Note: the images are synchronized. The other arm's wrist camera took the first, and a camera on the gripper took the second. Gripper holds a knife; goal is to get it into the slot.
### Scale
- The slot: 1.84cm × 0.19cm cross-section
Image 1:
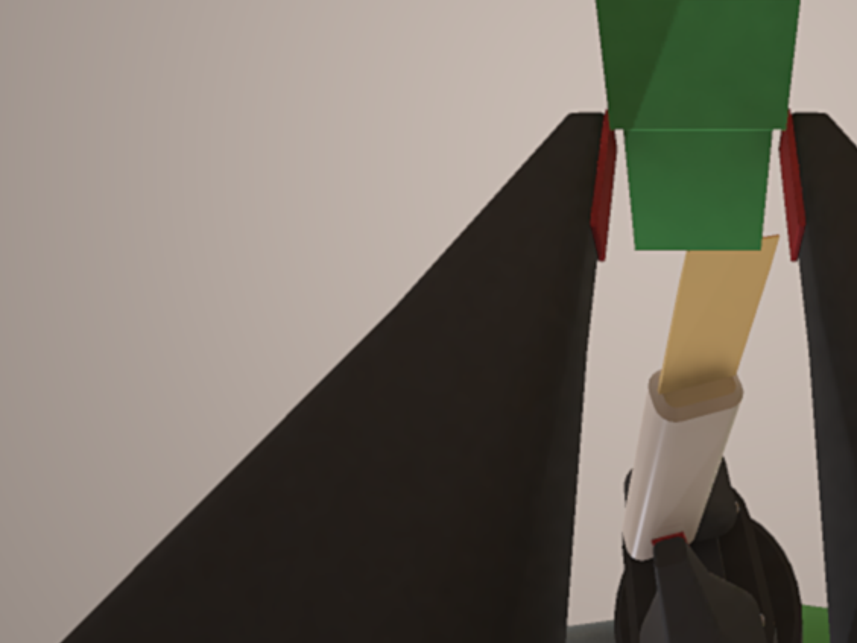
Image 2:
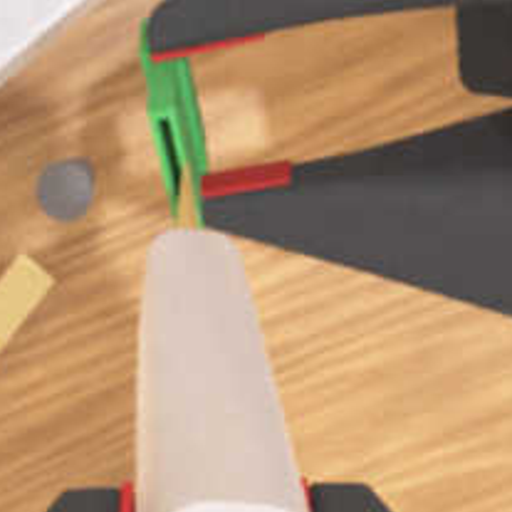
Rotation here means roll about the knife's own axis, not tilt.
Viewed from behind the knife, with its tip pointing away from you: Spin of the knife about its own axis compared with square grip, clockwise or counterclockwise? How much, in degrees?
9° clockwise
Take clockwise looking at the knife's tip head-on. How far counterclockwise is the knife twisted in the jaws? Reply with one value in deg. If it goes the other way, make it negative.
+9
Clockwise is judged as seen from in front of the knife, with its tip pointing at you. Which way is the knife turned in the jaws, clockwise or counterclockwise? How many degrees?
9° counterclockwise
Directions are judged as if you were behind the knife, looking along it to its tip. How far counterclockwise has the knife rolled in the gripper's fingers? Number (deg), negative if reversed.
-9
